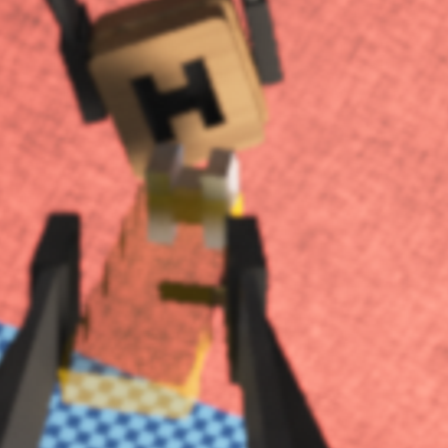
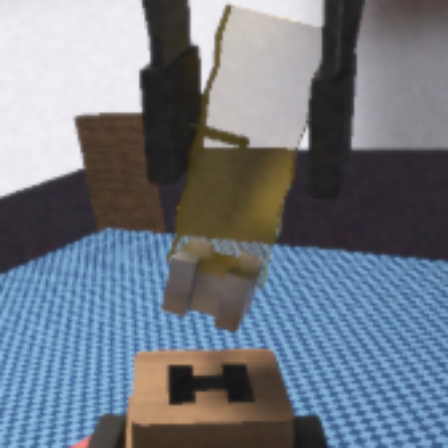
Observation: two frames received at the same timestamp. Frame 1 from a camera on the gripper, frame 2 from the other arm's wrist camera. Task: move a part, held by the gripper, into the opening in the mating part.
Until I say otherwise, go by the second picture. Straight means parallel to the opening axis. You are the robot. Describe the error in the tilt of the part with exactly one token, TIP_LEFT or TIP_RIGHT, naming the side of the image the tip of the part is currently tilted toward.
TIP_LEFT
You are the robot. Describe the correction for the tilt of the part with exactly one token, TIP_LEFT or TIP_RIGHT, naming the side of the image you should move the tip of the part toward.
TIP_RIGHT
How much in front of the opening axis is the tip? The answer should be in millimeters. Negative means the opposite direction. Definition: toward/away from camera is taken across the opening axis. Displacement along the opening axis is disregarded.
-12.7
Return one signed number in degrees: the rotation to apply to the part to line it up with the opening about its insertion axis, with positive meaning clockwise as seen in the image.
-17.2
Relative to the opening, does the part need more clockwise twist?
No.
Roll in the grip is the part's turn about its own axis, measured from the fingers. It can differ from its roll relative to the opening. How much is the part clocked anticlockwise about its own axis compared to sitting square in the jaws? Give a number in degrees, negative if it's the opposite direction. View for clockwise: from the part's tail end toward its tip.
+2.5
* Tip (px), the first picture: (197, 178)
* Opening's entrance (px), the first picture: (178, 101)
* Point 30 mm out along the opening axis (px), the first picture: (178, 173)
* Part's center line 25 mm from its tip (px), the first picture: (171, 254)
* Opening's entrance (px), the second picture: (209, 382)
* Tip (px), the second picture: (207, 309)
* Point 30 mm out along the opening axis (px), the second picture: (211, 235)
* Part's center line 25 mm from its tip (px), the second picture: (235, 193)
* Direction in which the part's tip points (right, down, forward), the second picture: [-0.23, 0.91, 0.34]
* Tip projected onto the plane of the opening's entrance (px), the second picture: (206, 353)
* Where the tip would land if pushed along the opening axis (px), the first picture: (197, 154)
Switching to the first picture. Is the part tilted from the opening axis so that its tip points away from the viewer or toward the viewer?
Toward
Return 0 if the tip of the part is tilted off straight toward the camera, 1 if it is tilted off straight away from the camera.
0
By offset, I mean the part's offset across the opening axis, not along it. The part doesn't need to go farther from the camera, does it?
No, it doesn't.
